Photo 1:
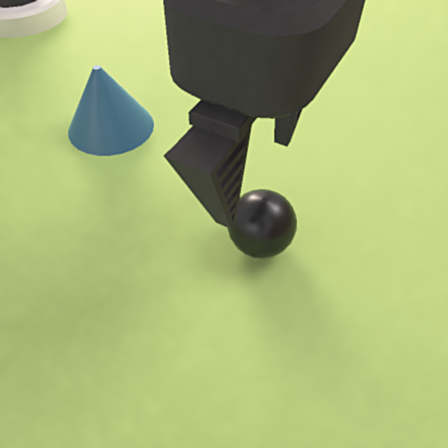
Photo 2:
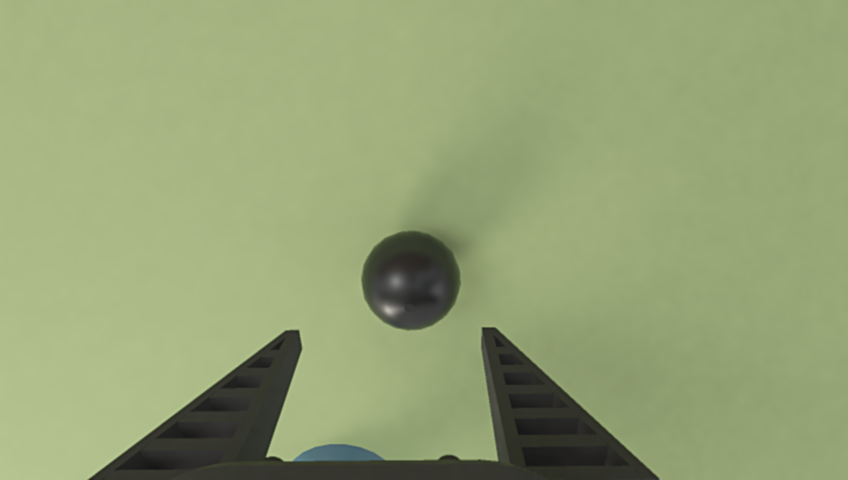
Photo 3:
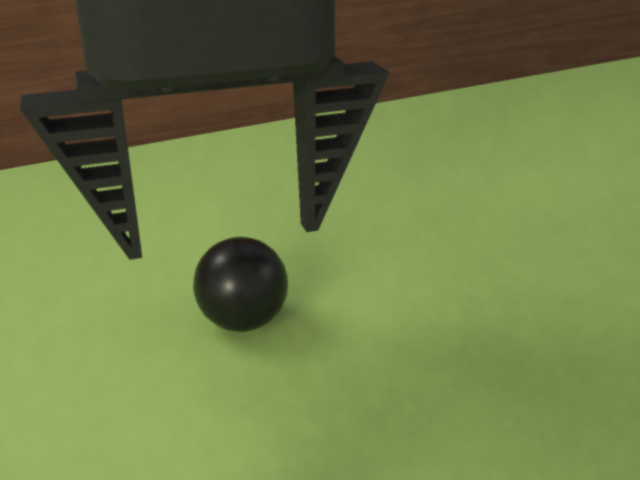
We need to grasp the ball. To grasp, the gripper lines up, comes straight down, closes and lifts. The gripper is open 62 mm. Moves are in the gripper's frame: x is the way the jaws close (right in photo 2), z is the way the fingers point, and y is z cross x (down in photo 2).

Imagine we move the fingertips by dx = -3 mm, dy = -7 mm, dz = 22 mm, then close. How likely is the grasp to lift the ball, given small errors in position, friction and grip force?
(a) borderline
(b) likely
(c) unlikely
b

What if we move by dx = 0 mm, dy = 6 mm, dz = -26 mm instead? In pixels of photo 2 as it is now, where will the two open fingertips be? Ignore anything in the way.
(281, 411) and (490, 409)

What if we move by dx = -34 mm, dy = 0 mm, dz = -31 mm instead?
(155, 409) and (373, 406)
